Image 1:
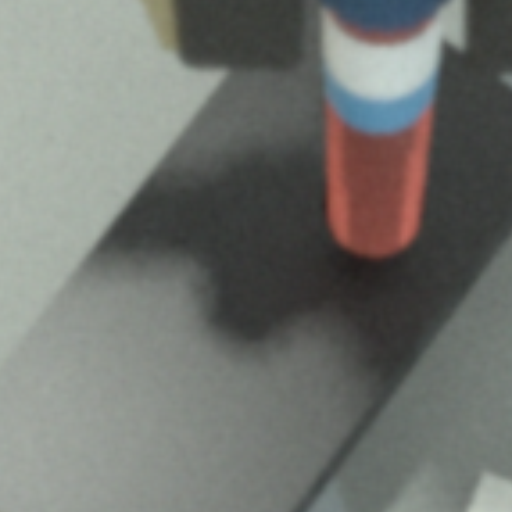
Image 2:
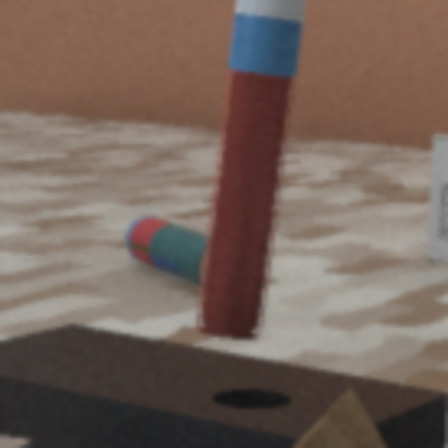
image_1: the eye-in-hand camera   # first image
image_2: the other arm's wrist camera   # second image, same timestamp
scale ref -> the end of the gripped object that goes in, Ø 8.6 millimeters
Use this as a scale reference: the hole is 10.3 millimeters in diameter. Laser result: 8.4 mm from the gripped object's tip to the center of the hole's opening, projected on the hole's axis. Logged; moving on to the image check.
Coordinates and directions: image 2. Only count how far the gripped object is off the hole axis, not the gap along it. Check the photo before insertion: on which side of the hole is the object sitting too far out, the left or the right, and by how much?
The left, 3.4 mm
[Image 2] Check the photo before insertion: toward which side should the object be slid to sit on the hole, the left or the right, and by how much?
The right, 3.4 mm
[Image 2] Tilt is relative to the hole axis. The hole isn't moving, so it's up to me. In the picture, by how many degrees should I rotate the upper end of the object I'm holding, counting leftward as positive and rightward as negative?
5°
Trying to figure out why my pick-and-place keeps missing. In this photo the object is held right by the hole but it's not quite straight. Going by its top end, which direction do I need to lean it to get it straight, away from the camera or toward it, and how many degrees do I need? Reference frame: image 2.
Toward the camera, 2°
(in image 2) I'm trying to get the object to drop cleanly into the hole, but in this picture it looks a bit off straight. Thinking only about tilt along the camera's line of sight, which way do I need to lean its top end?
Toward the camera
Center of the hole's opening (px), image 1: (373, 203)
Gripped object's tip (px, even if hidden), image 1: (374, 216)
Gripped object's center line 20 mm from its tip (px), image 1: (377, 142)
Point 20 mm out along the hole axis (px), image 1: (383, 150)
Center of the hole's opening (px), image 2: (251, 399)
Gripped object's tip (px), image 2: (228, 333)
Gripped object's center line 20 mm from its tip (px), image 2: (248, 178)
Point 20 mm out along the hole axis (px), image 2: (258, 244)
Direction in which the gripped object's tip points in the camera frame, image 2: [-0.13, 0.99, 0.05]
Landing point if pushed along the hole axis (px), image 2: (225, 397)
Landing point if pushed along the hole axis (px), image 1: (370, 235)
